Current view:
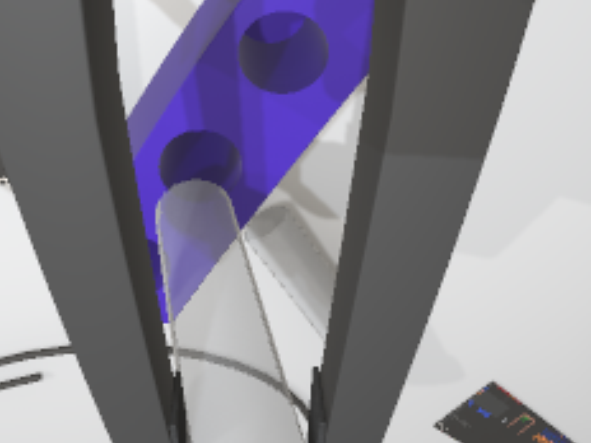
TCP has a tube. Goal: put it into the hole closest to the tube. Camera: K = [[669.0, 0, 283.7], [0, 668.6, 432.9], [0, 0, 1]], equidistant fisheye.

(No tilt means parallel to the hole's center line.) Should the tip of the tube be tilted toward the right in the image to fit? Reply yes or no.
yes
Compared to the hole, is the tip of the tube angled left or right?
Left.
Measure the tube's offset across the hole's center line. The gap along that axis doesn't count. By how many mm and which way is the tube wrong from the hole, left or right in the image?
1.4 mm left
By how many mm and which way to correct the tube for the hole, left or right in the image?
1.4 mm right
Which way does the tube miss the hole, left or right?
left
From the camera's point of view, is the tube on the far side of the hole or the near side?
The far side
